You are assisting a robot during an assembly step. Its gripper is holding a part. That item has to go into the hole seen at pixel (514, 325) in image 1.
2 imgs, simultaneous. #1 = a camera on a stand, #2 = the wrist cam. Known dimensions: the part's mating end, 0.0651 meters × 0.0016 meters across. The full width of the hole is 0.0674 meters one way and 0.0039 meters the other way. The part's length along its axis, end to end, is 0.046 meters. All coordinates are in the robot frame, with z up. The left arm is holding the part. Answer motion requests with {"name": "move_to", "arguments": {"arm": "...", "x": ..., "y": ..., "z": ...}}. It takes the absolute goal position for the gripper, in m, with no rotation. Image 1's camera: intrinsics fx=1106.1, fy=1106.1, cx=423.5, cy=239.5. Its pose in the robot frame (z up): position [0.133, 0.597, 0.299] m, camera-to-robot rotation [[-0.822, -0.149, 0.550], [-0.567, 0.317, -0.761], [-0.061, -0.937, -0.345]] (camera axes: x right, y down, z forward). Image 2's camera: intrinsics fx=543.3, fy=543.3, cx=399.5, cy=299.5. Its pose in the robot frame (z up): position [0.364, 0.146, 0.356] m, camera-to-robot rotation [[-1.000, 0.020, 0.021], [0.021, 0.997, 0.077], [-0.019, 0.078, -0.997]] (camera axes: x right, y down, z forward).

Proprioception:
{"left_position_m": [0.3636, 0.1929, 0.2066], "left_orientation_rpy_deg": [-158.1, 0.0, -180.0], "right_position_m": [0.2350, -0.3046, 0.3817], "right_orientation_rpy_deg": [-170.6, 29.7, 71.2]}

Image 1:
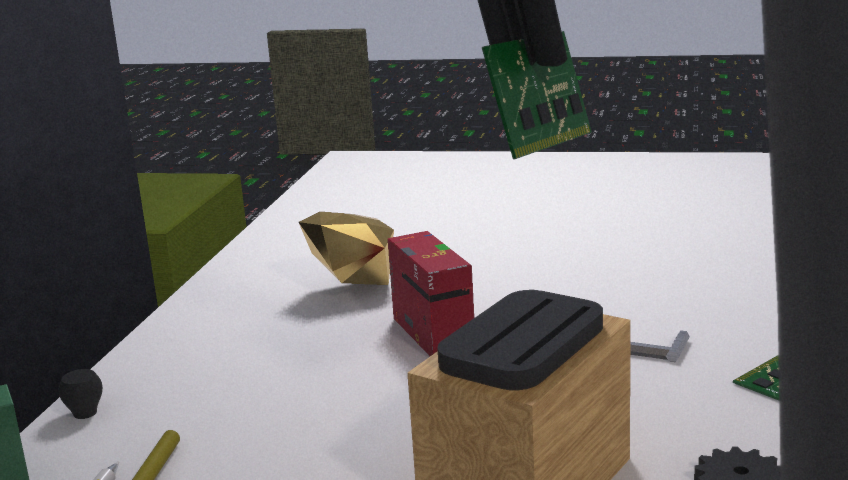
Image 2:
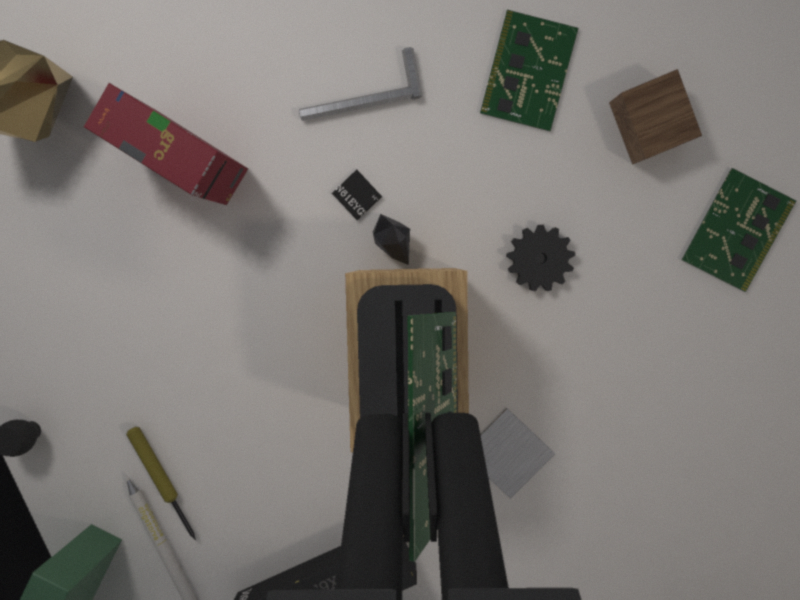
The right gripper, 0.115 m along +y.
{"name": "move_to", "arguments": {"arm": "right", "x": 0.2350, "y": -0.1896, "z": 0.3817}}
